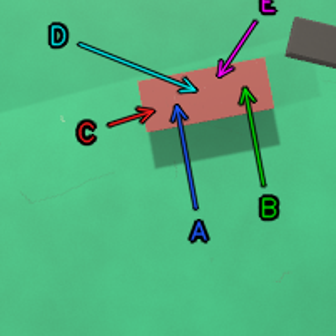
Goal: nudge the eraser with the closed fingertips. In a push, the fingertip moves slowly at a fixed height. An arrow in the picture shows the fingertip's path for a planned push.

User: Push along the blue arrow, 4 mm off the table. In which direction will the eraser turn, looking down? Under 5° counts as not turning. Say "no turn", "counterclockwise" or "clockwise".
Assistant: clockwise
